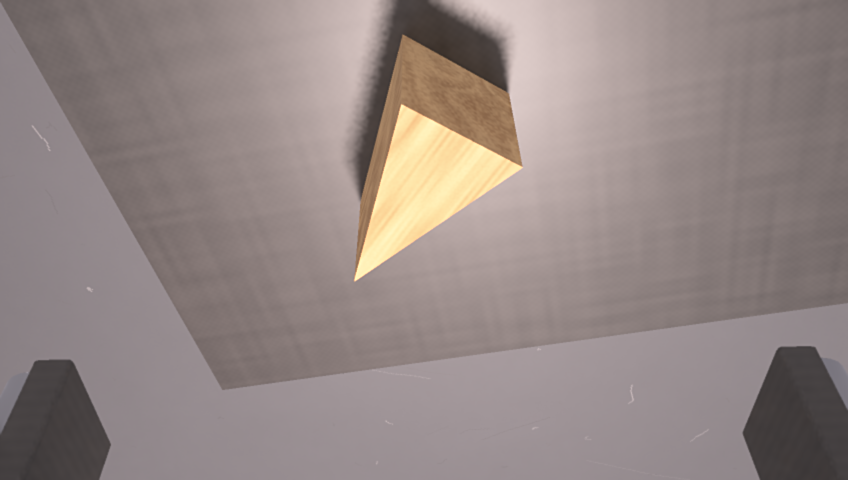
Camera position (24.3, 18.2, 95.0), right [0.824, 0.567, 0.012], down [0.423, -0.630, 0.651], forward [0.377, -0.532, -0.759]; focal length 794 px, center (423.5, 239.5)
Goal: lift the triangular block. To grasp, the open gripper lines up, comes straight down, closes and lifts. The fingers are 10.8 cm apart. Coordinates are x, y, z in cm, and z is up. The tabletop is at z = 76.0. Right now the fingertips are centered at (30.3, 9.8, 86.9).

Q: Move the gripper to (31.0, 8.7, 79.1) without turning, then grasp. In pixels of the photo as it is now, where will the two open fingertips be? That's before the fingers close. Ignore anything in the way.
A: (202, 183) and (638, 175)

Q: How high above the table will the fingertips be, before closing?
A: 3.1 cm

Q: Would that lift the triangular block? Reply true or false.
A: true

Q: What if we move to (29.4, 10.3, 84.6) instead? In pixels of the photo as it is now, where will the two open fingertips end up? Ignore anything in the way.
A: (93, 266) and (704, 255)

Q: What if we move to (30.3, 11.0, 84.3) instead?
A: (162, 251) and (766, 240)

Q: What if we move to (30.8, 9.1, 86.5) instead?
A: (110, 415) and (735, 404)

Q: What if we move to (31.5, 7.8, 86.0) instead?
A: (133, 440) and (702, 430)
